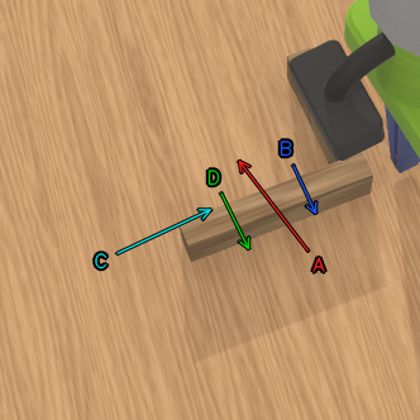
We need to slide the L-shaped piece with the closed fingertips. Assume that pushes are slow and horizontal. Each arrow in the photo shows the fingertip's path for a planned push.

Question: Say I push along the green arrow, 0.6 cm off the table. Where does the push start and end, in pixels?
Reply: From (221, 193) to (248, 248)

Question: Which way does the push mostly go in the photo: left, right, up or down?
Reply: down

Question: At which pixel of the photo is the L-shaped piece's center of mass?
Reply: (295, 168)

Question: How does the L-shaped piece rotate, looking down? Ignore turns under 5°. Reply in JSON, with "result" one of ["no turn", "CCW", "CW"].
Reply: {"result": "CCW"}
